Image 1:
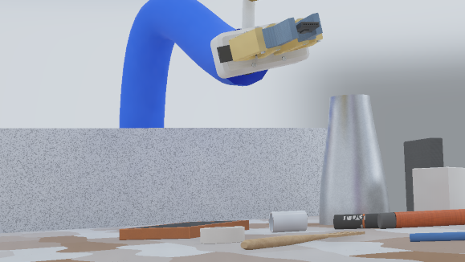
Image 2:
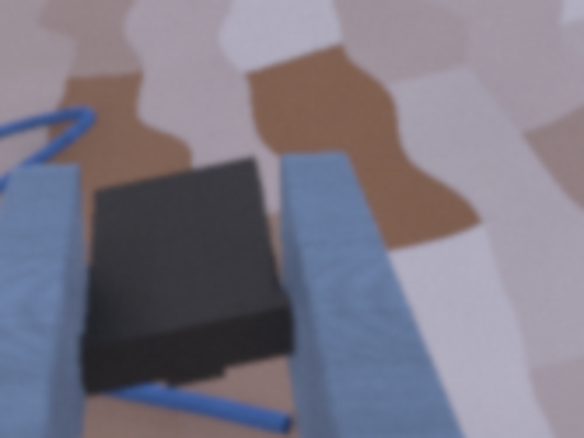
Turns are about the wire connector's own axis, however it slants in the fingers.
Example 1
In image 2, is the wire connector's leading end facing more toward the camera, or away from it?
away
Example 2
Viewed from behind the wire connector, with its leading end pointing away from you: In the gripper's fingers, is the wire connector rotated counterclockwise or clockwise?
counterclockwise
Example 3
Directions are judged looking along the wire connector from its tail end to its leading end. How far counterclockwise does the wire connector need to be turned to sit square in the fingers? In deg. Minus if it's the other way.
-11
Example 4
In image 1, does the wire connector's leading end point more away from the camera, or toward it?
toward
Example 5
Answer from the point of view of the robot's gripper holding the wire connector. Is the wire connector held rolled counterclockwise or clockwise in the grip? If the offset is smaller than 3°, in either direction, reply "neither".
counterclockwise
